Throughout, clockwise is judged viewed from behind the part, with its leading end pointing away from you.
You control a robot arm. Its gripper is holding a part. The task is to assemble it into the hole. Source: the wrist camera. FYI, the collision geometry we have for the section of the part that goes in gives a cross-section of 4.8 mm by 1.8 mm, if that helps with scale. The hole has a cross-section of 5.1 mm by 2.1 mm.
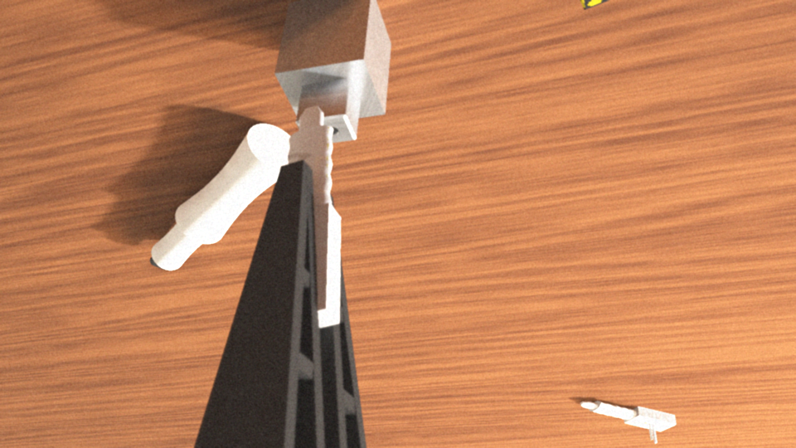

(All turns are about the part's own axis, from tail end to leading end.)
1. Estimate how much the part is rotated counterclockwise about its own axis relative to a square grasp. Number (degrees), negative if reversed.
0

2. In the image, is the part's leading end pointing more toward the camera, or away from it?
Away
